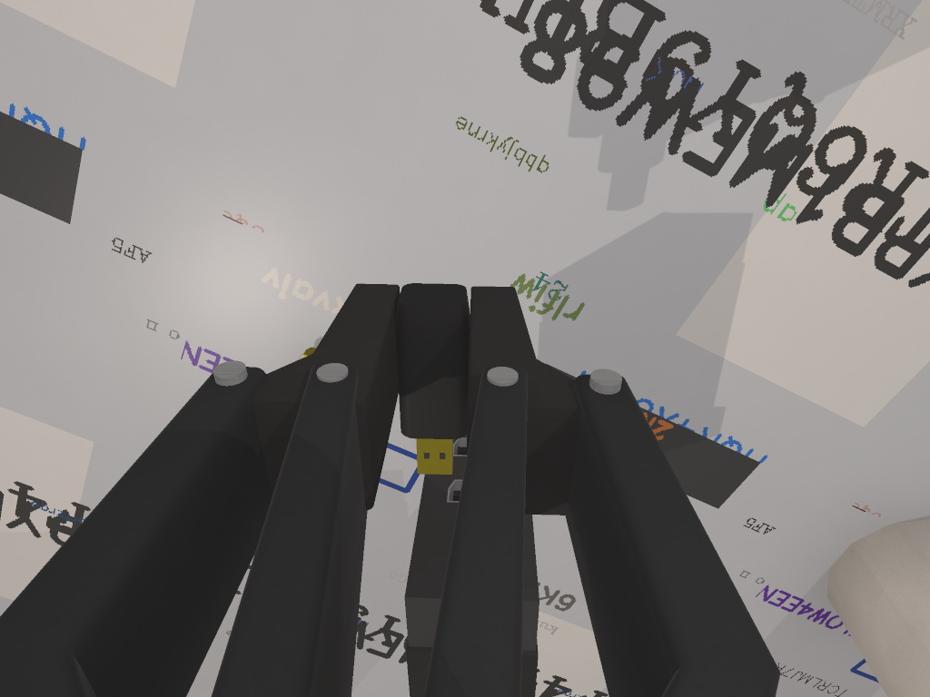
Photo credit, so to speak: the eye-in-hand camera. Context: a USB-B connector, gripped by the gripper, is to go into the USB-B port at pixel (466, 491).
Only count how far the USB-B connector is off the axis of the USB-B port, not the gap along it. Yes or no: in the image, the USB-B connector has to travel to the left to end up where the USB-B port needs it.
No
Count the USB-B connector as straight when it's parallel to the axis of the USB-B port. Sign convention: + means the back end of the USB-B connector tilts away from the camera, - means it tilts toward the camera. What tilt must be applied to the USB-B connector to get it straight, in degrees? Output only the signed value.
+3
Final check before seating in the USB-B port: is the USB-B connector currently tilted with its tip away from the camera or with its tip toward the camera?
It is tilted with its tip 3° away from the camera.
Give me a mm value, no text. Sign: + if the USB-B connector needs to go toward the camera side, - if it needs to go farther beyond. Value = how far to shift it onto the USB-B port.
-4.8
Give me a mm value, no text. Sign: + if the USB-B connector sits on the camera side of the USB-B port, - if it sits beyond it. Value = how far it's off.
4.8
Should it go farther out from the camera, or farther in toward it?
Farther out from the camera, 4.8 mm.
